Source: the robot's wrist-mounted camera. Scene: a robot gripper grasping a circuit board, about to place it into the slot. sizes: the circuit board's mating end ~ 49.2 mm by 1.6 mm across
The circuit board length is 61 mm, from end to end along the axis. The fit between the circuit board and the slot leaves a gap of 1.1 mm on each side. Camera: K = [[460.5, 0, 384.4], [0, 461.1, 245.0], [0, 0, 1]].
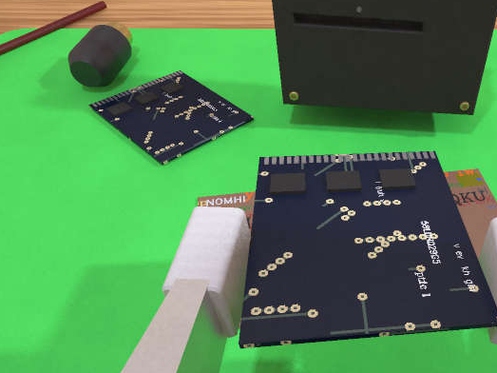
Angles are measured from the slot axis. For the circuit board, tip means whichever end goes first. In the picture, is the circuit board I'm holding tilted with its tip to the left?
Yes
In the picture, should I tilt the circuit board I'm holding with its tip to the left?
No
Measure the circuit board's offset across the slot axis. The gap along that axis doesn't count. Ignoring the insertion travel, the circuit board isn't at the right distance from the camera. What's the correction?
Bring it closer to the camera.
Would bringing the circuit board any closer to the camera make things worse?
No
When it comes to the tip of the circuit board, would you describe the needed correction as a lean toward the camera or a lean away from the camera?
Toward
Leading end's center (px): (349, 156)
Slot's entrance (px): (358, 23)
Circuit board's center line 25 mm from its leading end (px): (357, 212)
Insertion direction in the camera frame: [0.00, -0.75, 0.66]
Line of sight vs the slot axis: 22.9 deg
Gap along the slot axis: 83.2 mm
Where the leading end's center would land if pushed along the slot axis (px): (360, 27)
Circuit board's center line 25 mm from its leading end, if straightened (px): (344, 219)
